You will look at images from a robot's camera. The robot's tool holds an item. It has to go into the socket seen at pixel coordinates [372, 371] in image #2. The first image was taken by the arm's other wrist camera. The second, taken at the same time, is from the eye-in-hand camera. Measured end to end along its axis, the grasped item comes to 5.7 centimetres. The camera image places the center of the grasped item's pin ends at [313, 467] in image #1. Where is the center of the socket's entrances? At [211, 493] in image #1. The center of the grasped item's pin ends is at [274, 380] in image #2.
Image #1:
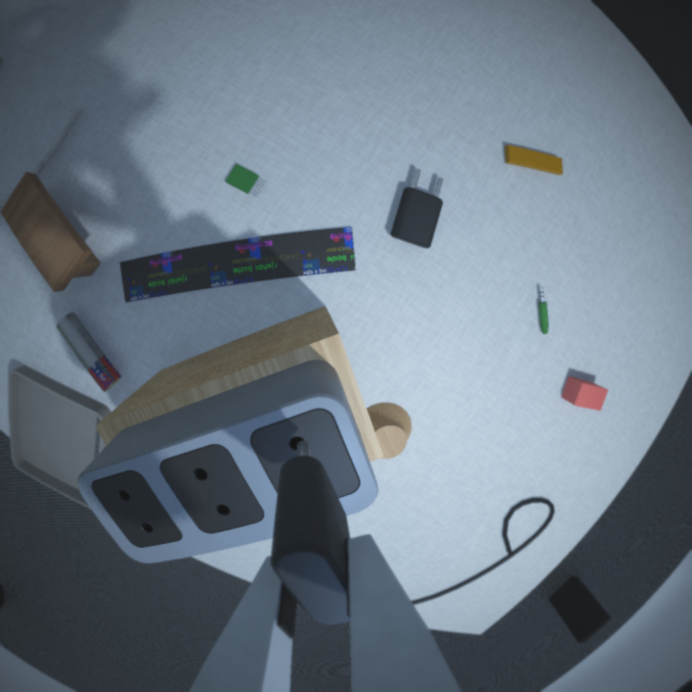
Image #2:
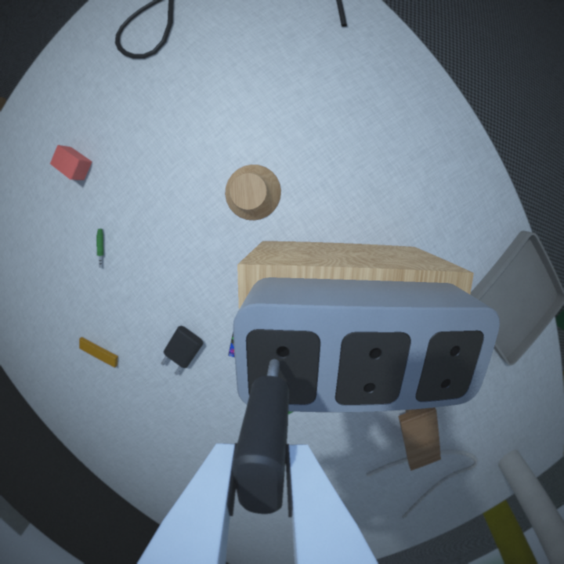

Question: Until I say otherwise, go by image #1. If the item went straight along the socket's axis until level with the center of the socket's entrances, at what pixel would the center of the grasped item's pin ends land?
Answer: [312, 457]

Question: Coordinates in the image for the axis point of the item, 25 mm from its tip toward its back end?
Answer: [315, 509]

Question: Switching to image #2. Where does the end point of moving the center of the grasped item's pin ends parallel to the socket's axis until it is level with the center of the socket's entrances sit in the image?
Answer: [276, 373]

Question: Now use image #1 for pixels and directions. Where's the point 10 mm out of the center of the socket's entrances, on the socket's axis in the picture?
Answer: [206, 508]

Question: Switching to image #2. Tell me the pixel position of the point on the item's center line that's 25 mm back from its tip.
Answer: [269, 419]

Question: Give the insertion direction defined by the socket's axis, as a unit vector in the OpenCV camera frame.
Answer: [0.06, -0.27, 0.96]

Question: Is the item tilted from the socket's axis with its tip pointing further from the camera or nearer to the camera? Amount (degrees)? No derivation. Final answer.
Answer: Nearer, 1.4 deg

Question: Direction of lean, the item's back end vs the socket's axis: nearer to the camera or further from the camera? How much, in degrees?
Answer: Further, 1.4 deg

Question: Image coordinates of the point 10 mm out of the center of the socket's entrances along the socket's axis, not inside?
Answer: [377, 383]

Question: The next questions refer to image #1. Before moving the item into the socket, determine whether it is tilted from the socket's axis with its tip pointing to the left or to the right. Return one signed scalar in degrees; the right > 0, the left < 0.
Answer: +1.0

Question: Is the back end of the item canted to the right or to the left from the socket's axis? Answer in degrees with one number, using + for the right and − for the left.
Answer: -1.0

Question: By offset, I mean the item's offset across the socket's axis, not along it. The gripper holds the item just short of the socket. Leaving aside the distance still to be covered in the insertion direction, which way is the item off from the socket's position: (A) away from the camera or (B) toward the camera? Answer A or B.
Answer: B

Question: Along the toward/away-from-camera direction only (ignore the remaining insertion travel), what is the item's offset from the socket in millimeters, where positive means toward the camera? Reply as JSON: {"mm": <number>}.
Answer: {"mm": 26.0}
